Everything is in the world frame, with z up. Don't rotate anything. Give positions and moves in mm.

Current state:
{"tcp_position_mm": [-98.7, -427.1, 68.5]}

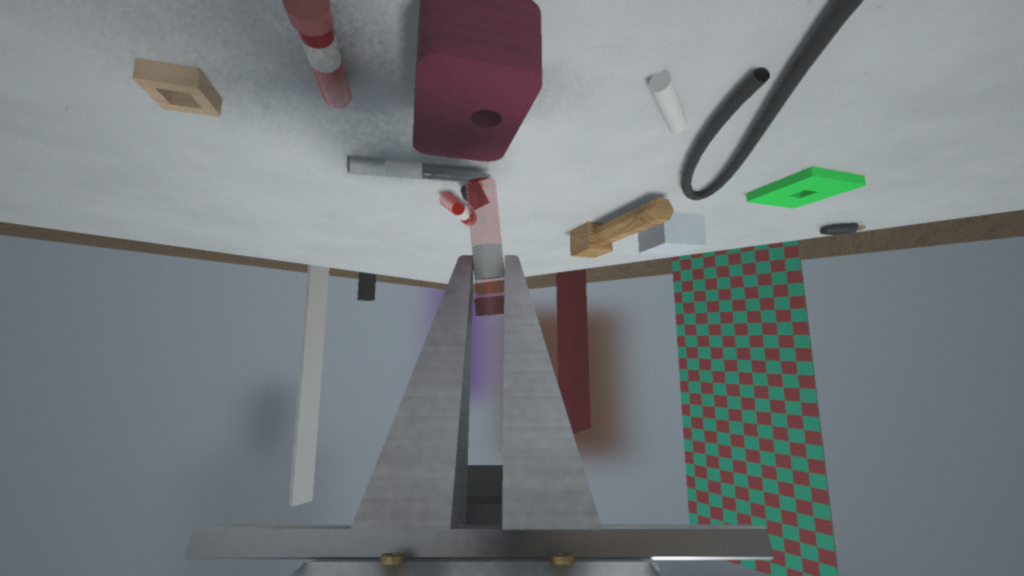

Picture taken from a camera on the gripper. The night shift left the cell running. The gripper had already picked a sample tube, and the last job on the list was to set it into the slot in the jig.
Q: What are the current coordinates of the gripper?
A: [-98.7, -427.1, 68.5]
